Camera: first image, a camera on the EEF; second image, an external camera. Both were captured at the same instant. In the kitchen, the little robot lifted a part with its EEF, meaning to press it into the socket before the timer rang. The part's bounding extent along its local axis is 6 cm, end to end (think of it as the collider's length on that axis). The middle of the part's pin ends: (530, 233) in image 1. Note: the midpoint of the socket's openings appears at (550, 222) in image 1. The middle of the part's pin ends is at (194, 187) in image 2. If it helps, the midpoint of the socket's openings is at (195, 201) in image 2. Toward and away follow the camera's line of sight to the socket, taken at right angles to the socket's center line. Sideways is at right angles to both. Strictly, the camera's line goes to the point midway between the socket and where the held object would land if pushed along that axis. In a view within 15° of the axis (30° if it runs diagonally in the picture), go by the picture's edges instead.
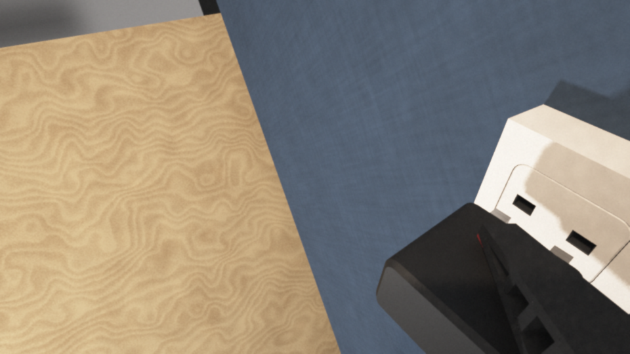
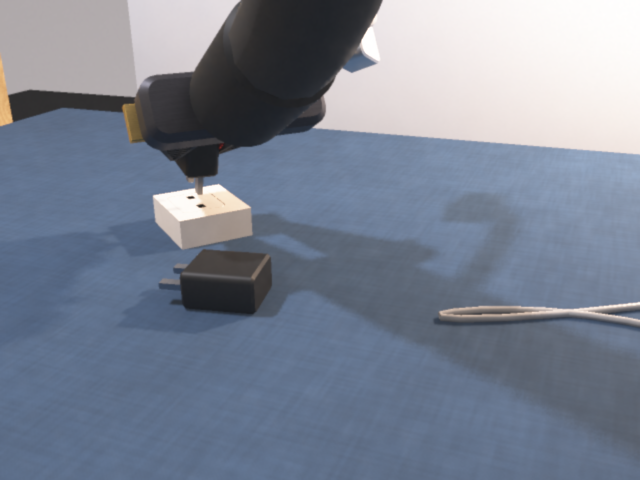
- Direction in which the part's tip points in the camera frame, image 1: [0.79, -0.37, 0.49]
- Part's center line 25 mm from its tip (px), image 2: (195, 155)
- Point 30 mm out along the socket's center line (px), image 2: (192, 162)
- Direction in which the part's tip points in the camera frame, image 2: [-0.11, 0.88, 0.47]
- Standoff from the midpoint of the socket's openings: 11.2 mm
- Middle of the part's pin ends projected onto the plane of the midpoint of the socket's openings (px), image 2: (195, 201)
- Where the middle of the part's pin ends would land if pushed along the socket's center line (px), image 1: (549, 222)
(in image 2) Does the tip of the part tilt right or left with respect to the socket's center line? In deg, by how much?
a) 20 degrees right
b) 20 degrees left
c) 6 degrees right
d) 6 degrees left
d
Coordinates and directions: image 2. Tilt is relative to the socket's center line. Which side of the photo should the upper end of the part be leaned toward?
The left.
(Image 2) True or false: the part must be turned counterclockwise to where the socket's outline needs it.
True
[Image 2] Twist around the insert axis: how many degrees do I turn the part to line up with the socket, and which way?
2°, counterclockwise
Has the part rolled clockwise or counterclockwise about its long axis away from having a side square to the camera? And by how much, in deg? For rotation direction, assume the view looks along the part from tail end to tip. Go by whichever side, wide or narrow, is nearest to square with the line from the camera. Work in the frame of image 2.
Counterclockwise, 18 degrees
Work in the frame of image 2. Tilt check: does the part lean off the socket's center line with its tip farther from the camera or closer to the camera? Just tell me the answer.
Farther
